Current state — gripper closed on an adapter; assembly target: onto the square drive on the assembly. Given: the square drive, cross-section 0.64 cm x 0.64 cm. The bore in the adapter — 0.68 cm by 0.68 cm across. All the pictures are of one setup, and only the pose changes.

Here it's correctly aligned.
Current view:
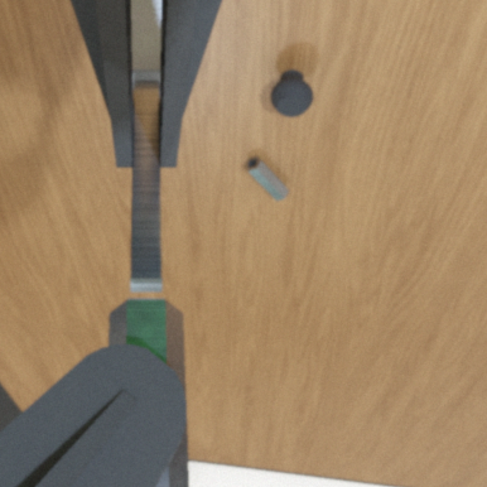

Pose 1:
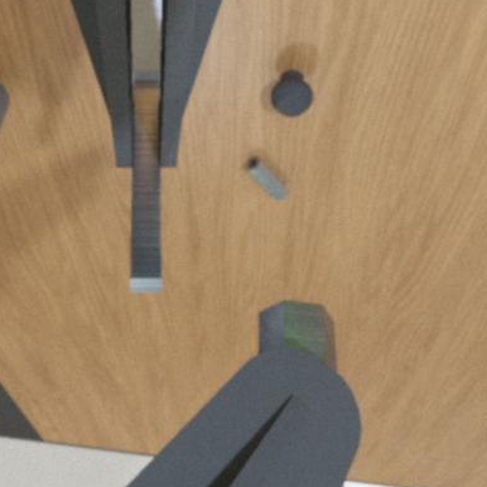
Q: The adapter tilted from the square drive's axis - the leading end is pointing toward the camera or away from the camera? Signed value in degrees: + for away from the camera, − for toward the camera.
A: 2.9
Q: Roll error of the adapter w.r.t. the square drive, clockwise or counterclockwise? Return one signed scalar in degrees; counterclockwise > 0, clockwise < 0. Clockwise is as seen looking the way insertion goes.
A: -1.9
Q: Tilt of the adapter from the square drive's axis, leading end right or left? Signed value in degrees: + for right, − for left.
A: 6.5
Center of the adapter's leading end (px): (296, 315)
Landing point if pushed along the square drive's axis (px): (291, 281)

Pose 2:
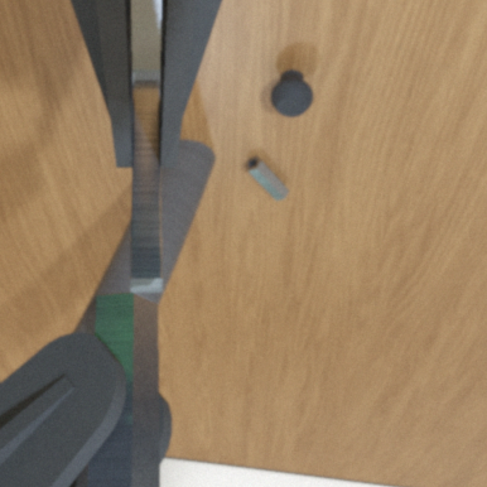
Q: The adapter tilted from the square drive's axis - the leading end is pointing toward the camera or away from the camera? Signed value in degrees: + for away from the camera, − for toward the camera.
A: 0.0
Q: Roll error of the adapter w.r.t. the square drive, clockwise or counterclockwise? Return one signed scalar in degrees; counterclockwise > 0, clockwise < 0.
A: 9.9
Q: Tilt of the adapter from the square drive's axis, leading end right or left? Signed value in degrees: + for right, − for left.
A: 0.0
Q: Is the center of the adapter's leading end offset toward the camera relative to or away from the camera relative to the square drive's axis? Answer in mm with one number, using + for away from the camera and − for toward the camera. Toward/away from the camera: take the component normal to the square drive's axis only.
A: 0.4
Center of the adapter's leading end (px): (122, 306)
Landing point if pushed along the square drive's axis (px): (122, 285)

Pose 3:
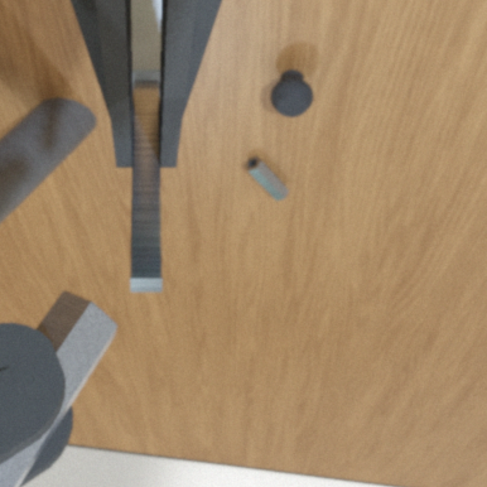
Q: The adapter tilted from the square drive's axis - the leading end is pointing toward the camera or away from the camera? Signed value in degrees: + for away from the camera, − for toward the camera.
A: -3.4
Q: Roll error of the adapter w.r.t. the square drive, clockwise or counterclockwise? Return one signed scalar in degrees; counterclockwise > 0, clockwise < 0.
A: 21.8
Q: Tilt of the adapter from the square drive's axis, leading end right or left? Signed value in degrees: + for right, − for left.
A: 30.8
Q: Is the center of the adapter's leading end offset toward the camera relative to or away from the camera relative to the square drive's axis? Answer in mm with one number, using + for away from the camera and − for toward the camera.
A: 0.7
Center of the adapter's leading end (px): (90, 312)
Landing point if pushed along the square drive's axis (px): (91, 285)

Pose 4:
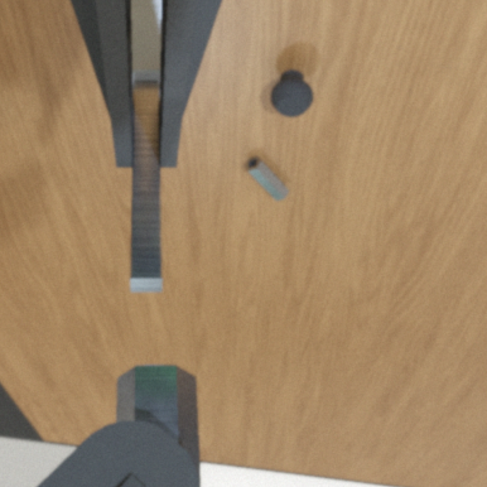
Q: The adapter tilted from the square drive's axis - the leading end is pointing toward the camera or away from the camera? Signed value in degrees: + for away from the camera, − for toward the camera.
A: 0.0
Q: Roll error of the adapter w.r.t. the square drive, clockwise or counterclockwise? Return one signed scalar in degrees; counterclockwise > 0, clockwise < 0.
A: 2.3
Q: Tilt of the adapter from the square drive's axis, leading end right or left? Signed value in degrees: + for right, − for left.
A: 0.0
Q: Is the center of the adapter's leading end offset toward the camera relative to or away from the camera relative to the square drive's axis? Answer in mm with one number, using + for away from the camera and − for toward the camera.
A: -1.2
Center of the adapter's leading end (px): (156, 375)
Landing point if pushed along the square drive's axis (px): (155, 282)

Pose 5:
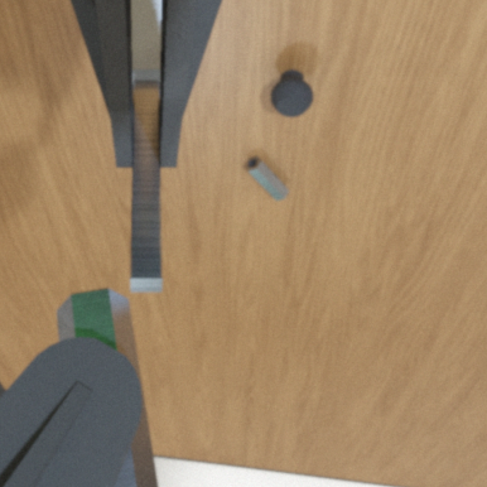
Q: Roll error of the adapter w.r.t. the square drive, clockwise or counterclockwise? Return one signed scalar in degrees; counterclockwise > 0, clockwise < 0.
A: 1.3
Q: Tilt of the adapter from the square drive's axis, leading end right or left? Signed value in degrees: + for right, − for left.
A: -9.5
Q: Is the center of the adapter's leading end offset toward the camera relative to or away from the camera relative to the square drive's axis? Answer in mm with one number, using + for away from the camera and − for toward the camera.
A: 1.2
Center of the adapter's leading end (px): (92, 303)
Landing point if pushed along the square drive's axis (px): (93, 286)

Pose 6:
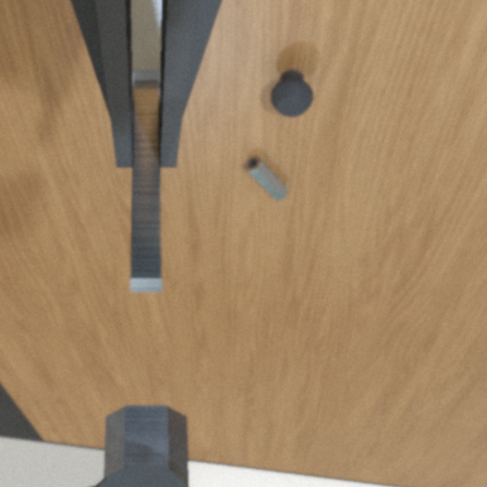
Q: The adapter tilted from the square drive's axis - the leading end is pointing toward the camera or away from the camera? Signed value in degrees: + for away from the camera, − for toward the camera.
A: 0.0
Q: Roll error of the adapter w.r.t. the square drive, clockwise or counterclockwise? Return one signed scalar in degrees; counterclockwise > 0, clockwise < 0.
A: 0.0
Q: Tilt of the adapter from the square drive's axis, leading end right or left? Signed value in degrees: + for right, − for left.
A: 0.0
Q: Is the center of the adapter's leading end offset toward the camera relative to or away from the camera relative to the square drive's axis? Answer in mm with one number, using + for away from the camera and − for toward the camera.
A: -0.1
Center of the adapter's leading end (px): (146, 415)
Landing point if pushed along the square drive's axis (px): (146, 285)

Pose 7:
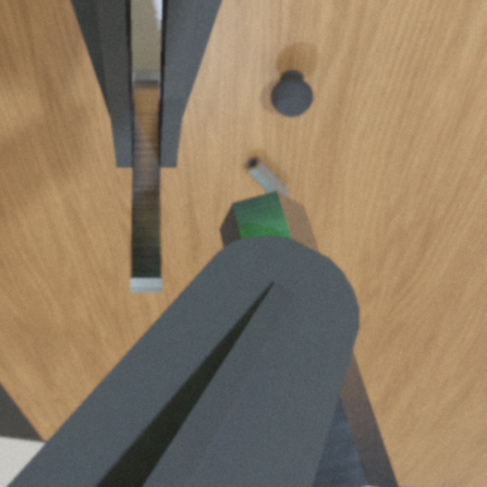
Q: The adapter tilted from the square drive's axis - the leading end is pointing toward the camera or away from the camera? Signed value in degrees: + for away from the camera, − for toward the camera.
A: 3.4
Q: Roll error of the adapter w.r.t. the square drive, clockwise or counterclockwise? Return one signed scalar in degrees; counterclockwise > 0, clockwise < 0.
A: 17.3
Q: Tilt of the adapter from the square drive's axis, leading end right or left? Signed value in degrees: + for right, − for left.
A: -6.8
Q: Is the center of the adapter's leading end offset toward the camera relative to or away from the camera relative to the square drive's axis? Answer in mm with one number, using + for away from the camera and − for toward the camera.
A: -26.7
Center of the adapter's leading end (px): (260, 216)
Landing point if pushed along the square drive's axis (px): (260, 209)
